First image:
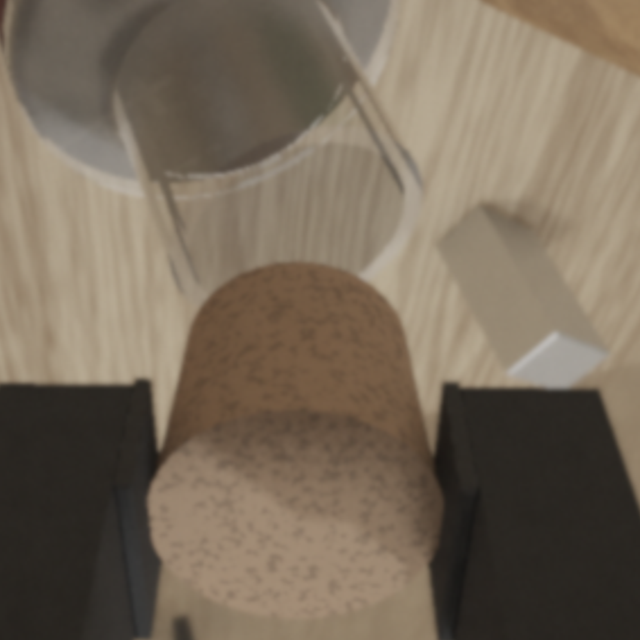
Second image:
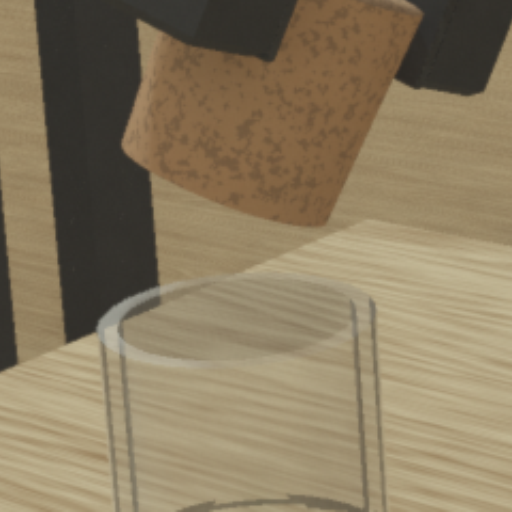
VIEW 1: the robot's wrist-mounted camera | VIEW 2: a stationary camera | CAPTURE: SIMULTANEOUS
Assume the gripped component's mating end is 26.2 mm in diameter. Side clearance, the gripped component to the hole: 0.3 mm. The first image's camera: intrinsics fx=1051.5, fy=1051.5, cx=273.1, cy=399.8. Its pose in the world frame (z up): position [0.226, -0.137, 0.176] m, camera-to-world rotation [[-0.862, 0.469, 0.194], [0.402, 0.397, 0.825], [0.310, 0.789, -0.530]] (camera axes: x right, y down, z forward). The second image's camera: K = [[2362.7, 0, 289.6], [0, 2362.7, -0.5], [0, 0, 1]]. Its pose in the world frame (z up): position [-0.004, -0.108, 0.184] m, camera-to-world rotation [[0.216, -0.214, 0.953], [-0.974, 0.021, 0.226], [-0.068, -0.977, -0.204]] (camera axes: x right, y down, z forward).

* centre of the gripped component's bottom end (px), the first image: [296, 356]
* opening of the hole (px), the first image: [298, 232]
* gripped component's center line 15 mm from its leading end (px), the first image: [295, 445]
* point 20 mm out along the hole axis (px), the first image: [359, 364]
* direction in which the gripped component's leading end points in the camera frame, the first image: [0.02, -0.63, 0.77]
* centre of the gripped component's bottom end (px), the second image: [224, 182]
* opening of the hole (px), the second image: [236, 317]
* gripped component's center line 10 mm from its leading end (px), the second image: [256, 100]
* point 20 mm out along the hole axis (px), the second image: [223, 144]
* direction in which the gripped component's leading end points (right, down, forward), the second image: [-0.36, 0.93, 0.11]
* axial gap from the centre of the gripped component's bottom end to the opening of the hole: 14 mm
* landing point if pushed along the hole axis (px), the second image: [233, 298]
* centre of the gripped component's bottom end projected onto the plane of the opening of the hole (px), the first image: [259, 267]
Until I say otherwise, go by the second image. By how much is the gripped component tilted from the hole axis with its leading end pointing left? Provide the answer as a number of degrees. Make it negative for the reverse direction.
+25
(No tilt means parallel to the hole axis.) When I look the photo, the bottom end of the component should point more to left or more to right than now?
right
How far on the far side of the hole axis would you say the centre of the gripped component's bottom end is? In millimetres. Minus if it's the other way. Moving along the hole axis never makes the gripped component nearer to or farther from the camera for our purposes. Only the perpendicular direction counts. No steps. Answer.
+7
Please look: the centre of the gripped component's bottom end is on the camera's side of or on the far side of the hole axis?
far side
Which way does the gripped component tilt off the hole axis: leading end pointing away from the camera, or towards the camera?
towards
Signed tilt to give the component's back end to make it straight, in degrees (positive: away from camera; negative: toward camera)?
-4°
